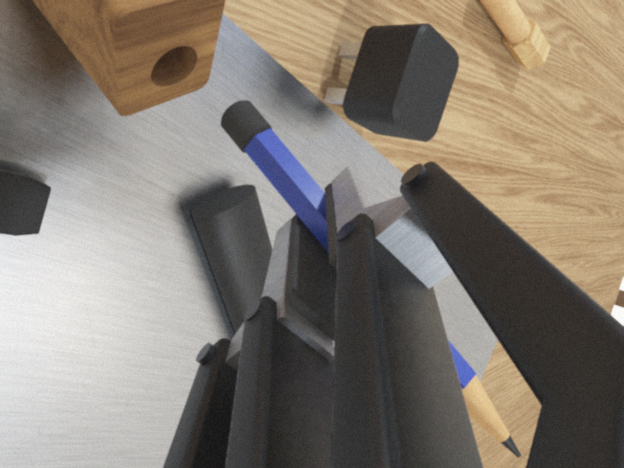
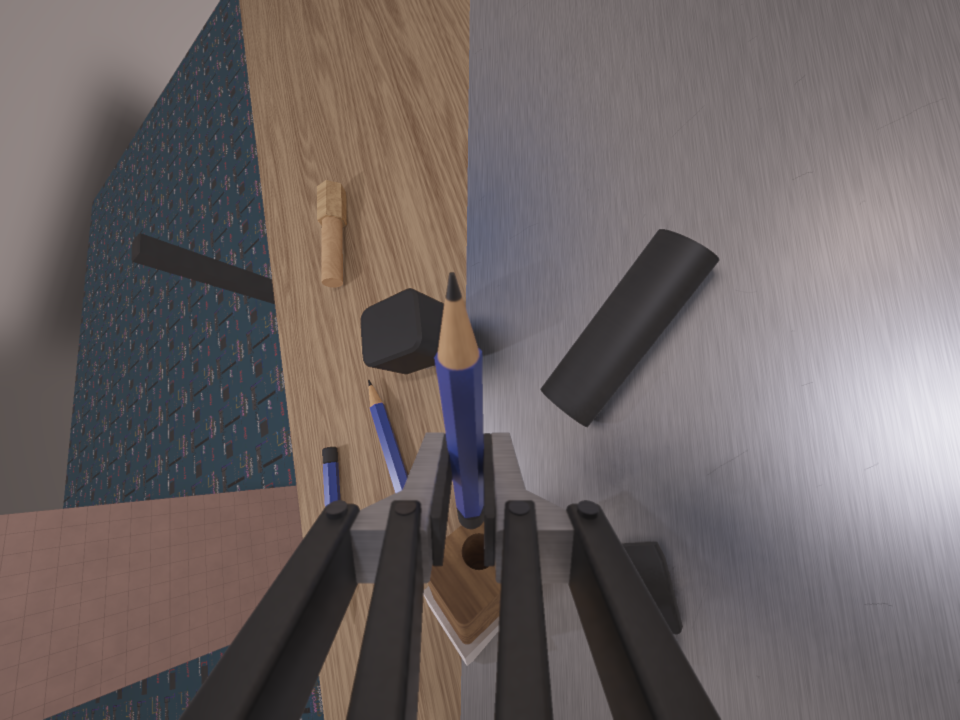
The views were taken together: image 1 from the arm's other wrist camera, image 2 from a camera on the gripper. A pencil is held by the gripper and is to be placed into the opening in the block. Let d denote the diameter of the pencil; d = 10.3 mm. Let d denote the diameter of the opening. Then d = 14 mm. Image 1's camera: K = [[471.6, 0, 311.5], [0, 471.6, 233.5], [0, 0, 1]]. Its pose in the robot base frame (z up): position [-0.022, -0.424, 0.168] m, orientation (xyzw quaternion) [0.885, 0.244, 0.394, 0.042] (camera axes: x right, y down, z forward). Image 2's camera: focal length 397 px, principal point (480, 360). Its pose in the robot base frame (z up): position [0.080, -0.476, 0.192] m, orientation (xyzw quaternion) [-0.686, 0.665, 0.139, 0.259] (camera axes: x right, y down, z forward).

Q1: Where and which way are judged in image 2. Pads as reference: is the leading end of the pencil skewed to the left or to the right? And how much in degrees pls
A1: 1° right
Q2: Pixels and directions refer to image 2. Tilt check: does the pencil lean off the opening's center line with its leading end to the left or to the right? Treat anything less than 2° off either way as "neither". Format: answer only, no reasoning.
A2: neither
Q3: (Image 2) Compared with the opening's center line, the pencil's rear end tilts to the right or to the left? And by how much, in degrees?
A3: 1° left
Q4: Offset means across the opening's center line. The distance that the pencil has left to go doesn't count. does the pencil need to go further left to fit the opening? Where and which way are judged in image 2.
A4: no
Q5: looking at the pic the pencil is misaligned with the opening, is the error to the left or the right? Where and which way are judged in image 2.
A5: to the left
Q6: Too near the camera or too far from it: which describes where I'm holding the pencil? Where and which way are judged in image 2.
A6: Too far from it.
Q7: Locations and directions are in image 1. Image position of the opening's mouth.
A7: (174, 67)
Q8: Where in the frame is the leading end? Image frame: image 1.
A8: (234, 111)
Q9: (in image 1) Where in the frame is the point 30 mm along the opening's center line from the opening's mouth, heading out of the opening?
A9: (243, 152)
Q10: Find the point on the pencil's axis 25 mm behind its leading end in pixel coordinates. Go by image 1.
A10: (291, 181)
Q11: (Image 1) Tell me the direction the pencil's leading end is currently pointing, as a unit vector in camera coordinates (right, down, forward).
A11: [-0.63, -0.76, 0.15]
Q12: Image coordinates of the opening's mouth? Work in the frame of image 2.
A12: (479, 551)
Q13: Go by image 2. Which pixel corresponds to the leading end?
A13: (471, 516)
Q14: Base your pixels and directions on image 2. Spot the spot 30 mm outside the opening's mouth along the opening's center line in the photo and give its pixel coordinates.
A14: (478, 523)
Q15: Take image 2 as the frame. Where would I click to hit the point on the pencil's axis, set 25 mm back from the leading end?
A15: (469, 487)
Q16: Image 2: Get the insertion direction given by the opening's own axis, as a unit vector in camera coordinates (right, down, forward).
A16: [0.01, 0.68, 0.74]
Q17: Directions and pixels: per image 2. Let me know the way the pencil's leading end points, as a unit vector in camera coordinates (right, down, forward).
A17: [0.02, 0.68, 0.74]
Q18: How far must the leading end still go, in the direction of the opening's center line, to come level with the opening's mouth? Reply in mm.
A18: 17 mm
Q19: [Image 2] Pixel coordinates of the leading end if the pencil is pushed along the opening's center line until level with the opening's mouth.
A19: (472, 532)
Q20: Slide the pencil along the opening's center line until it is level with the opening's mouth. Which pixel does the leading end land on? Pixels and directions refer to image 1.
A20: (197, 66)
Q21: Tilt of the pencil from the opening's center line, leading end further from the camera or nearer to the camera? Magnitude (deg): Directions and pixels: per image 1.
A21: 0°
